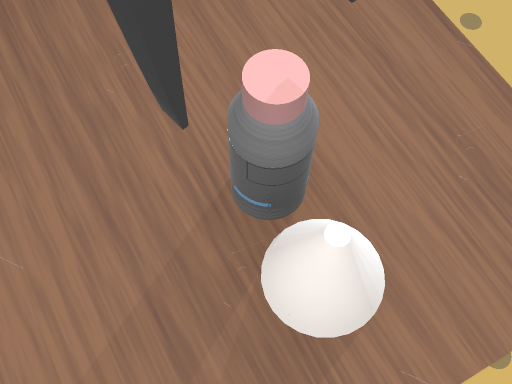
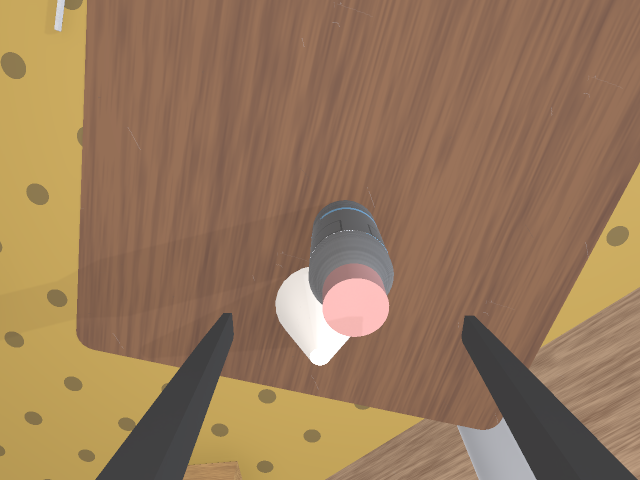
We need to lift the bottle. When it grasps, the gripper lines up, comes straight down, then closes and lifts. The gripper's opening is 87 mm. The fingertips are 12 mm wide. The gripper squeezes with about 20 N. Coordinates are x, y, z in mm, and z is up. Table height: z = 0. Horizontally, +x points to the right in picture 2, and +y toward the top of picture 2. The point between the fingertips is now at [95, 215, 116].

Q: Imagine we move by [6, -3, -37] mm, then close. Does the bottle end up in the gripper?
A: Yes.
